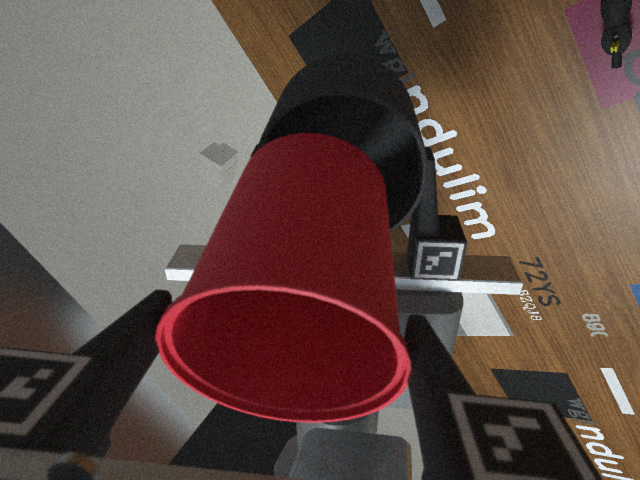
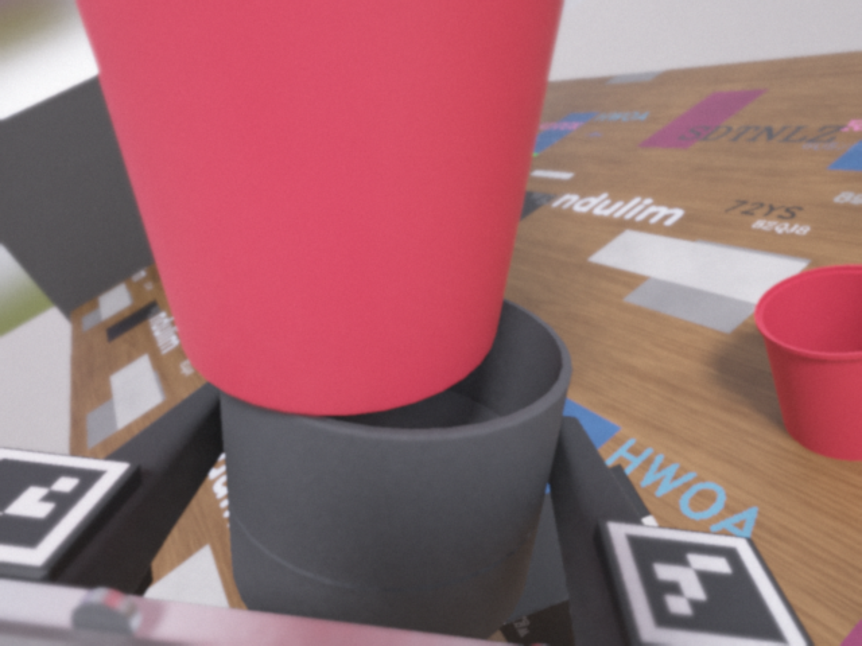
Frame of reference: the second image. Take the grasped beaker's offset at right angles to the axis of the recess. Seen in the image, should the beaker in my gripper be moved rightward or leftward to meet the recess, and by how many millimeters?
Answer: Rightward, 8.1 mm
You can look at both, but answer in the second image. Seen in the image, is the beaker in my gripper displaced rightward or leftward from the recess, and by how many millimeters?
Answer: Leftward, 8.1 mm
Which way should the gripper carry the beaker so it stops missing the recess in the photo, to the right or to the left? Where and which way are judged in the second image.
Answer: It should carry it to the right.
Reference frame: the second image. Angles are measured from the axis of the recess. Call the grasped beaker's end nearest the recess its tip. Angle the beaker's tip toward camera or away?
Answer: toward
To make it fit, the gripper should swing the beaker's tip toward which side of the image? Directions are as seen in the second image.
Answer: Left
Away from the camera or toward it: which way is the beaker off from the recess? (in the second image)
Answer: toward
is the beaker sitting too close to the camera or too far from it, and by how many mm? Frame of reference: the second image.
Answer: too close to the camera, 3.2 mm
